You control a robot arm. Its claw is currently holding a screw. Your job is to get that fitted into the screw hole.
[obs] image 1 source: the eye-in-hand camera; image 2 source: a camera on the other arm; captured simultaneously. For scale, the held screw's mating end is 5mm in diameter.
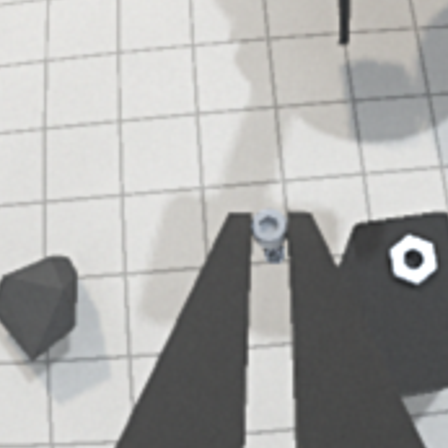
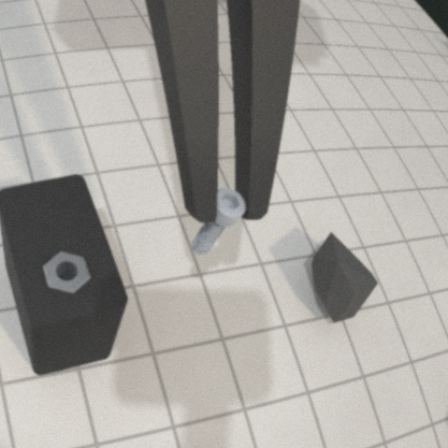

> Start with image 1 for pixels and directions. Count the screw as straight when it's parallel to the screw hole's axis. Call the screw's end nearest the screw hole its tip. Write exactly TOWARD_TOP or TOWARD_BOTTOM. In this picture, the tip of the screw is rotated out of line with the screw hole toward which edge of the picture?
TOWARD_BOTTOM
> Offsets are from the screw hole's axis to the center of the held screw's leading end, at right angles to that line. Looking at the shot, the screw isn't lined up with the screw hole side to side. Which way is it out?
Left
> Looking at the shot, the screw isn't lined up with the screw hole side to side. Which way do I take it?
Right
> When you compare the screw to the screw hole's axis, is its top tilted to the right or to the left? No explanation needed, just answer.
left
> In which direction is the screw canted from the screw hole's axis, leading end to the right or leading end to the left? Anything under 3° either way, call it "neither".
right
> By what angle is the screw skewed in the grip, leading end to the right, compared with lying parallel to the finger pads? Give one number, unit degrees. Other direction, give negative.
4
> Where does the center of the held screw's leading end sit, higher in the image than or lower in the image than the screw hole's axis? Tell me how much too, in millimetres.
0 mm
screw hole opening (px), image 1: (413, 259)
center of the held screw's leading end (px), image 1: (275, 254)
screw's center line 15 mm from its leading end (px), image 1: (271, 235)
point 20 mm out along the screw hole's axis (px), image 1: (428, 238)
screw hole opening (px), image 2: (66, 270)
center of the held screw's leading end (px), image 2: (199, 247)
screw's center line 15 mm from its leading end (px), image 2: (220, 217)
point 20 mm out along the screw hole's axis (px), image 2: (69, 228)
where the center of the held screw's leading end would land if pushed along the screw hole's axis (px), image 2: (194, 259)
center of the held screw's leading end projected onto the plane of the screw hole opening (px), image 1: (275, 260)
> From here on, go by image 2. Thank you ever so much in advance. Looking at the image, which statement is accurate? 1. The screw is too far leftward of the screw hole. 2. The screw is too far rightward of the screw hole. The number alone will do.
2
